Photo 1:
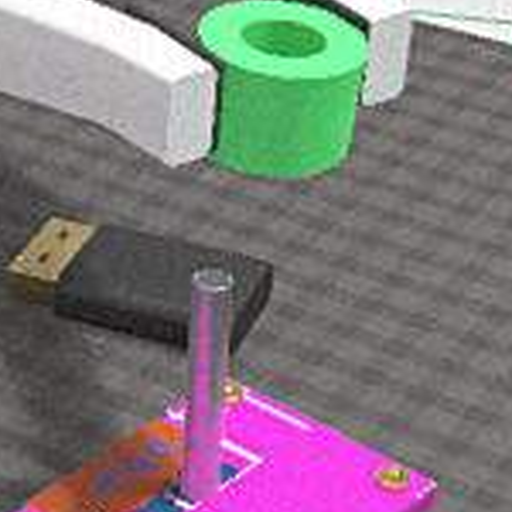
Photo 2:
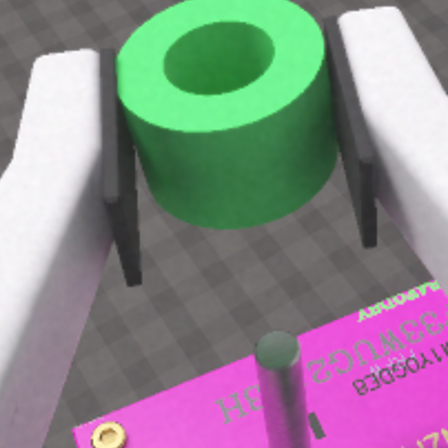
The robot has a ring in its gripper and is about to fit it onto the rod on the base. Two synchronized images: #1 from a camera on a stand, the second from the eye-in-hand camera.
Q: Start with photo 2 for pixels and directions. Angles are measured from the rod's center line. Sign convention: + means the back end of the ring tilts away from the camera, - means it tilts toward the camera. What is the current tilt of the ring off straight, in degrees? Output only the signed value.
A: +3
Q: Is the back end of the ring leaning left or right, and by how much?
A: Left, 4°
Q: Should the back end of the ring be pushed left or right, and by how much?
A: Right, 4°
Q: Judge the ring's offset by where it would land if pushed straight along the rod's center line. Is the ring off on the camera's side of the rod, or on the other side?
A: the other side
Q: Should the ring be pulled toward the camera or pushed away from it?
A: pulled
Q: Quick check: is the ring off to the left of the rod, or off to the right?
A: It's off to the left.
